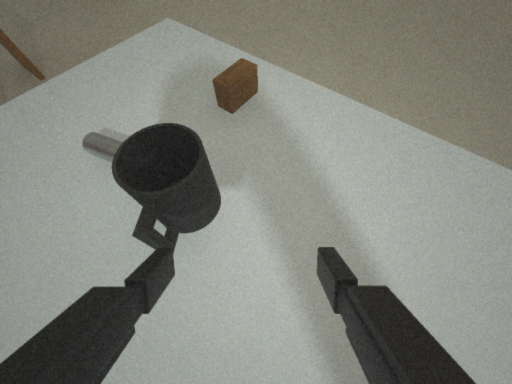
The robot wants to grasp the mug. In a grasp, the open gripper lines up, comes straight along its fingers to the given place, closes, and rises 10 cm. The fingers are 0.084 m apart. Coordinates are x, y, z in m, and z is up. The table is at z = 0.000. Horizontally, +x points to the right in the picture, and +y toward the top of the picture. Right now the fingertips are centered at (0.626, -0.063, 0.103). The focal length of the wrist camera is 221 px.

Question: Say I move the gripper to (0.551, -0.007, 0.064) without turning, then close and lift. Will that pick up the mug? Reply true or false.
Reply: true

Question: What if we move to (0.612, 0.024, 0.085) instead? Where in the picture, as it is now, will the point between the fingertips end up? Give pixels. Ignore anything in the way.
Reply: (232, 160)

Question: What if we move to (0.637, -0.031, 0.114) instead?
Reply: (263, 204)

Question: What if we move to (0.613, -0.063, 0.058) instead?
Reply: (232, 273)

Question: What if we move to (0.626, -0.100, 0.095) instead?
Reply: (244, 336)
